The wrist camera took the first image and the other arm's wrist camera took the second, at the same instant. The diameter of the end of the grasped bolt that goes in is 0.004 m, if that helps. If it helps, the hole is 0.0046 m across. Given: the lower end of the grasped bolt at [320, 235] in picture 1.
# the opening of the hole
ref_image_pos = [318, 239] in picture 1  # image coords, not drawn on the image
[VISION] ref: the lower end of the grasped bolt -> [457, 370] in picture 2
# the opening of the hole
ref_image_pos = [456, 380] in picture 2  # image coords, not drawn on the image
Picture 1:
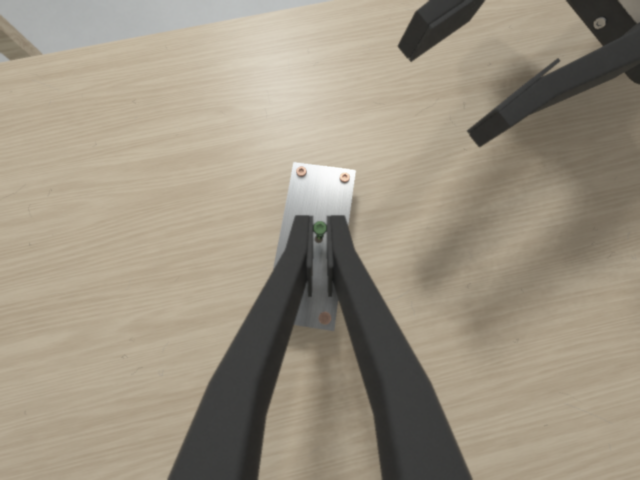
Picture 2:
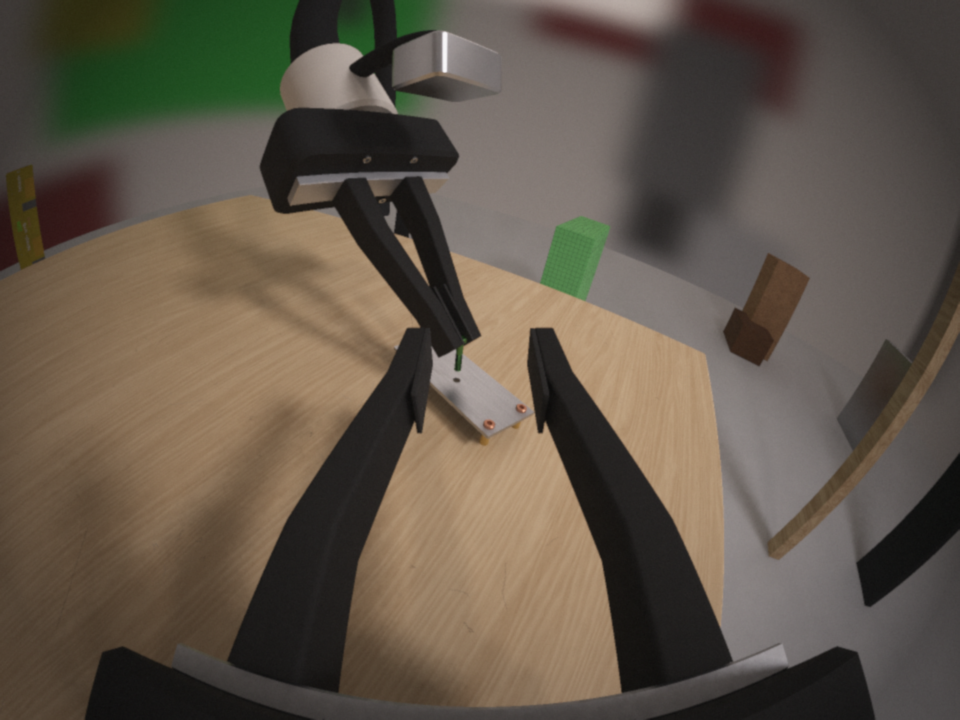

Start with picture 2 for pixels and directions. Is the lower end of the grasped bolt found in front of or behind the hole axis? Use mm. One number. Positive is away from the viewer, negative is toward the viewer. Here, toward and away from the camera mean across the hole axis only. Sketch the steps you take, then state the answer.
Picture 2: tip at [457, 370], hole at [456, 380]
Picture 1: tip at [320, 235], hole at [318, 239]
Let g be the gap along the axis, d the offset away from picture 2's camera, and s the offset to the right in picture 2
s ≈ -0.7 mm
In picture 2 it looks 5.7 mm out along the axis: 0.8 g + 0.6 d = 5.7
In picture 1 it looks 0.8 mm across the axis (right is positive): -0.84 d - 0.54 s = 0.8
Solving: g = 7.5 mm, d = -0.5 mm
Final answer: -0.5
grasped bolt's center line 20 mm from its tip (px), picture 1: [320, 227]
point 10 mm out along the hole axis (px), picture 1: [318, 233]
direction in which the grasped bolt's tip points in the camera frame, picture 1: [0.00, 0.16, 0.99]
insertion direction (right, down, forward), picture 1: [0.01, 0.25, 0.97]
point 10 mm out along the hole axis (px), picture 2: [459, 366]
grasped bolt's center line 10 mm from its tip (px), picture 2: [459, 354]
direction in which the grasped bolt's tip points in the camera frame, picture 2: [-0.12, 0.86, 0.50]
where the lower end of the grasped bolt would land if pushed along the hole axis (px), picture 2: [455, 380]
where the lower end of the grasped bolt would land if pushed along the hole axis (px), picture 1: [320, 239]
